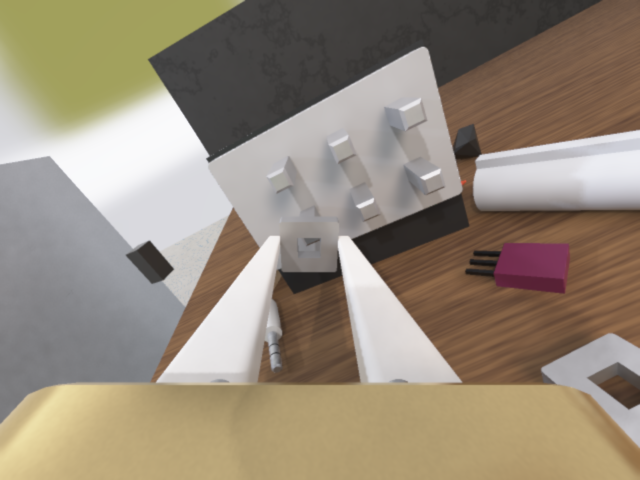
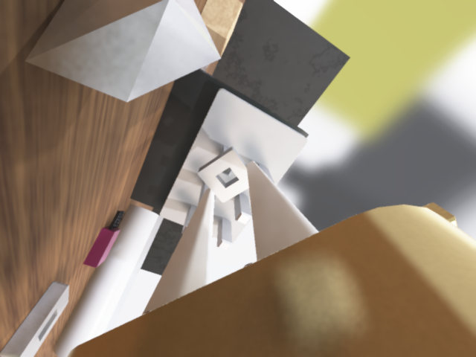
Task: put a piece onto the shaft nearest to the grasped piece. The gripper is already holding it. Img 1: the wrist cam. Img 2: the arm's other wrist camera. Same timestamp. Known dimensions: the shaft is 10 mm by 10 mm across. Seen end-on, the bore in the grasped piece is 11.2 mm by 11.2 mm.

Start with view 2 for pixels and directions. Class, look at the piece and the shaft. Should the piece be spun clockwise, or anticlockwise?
anticlockwise
